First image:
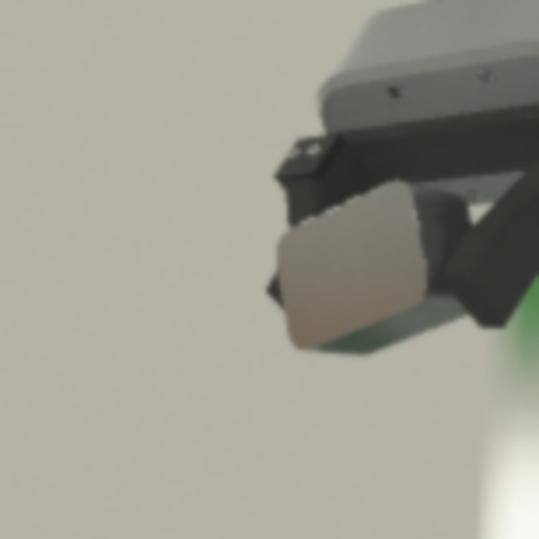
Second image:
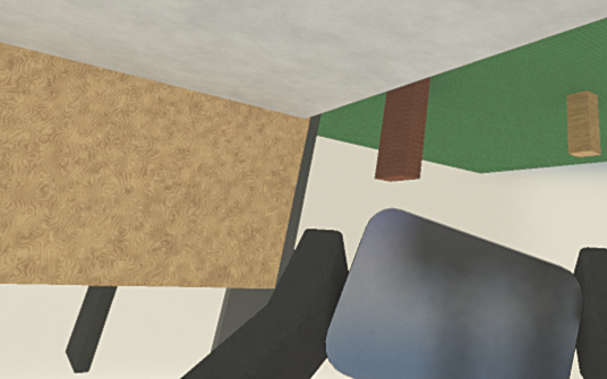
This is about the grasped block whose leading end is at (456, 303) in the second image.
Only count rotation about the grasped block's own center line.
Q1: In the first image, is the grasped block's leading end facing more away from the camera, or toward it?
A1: toward
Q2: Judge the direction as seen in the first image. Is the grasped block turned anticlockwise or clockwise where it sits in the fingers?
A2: anticlockwise
